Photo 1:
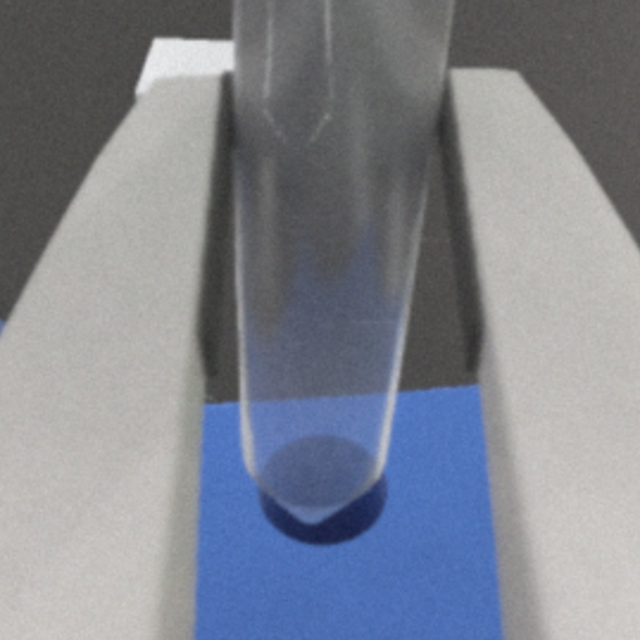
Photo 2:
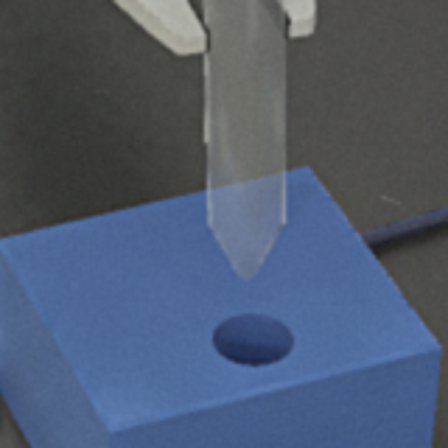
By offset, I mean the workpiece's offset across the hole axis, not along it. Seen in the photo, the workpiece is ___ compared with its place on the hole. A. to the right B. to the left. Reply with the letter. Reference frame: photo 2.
B

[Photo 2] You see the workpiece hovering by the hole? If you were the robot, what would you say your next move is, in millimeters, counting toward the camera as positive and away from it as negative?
+9.2 mm

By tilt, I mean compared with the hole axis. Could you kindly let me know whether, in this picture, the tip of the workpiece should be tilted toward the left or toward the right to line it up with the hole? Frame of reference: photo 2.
The tip should be tilted toward the left.

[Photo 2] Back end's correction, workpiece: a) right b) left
a

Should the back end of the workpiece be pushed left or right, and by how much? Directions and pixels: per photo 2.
Right, 2.6°
